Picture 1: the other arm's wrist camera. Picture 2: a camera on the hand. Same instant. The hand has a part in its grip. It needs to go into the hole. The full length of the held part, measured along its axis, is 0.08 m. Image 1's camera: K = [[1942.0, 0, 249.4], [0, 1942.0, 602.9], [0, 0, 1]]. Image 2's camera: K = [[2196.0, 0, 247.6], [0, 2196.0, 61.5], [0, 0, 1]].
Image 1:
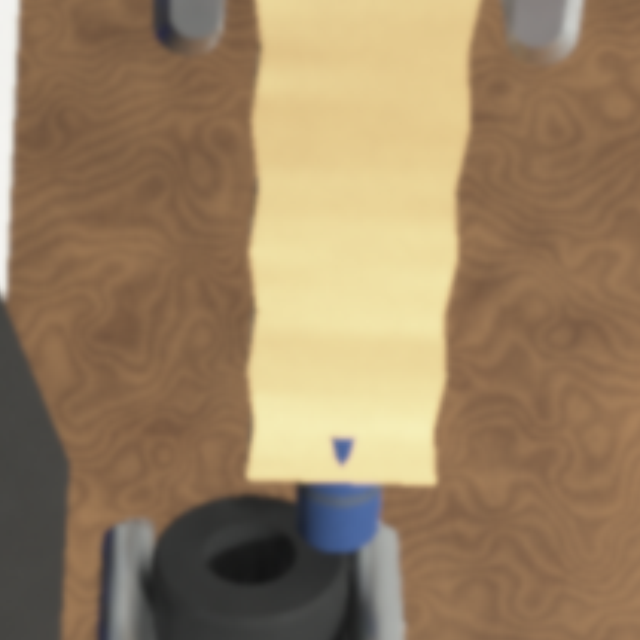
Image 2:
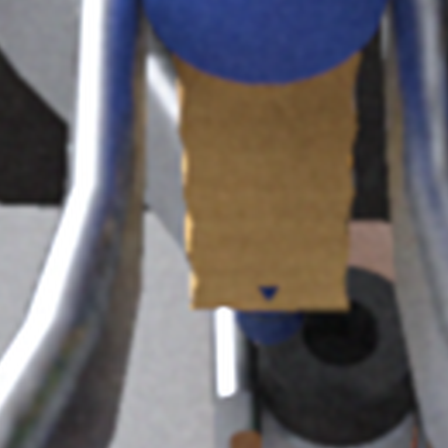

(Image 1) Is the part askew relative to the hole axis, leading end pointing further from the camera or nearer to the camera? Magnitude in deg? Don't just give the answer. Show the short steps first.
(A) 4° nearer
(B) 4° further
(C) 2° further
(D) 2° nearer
If it were straight, the part would be seen about 49° from end-on
It's seen about 51° from end-on
Its tail end leans 51 - 49 = 2° further from the camera, so its leading end points nearer to the camera
Answer: D
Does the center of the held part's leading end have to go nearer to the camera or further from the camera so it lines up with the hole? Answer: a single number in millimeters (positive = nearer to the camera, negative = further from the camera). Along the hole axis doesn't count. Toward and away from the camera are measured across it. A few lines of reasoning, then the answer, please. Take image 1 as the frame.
Image 1: leading end at (336,526), hole at (249,553)
Image 2: leading end at (269,314), hole at (341,332)
Let g be the gap along the axis, d the offset away from image 1's camera, and s the offset to the right in image 1
s ≈ 5.1 mm
In image 1 it looks 1.6 mm out along the axis: 0.74 g + 0.67 d - 0.02 s = 1.6
In image 2 it looks 0.9 mm out along the axis: 0.51 g - 0.86 d - 0.07 s = 0.9
Solving: g = 2.4 mm, d = -0.1 mm
Answer: -0.1
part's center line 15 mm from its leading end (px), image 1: (348,308)
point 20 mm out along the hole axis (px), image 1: (249,270)
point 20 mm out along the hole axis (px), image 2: (351,170)
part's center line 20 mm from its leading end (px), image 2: (267,159)
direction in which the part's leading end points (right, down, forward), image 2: [0.01, 0.58, 0.82]
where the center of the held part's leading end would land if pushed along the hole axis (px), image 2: (268,331)
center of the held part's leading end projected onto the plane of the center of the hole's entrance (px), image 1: (335,556)
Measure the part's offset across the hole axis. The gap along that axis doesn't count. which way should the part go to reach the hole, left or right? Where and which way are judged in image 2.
right
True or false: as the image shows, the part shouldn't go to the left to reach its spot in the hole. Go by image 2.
True
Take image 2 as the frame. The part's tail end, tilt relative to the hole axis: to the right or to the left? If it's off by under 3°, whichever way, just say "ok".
ok
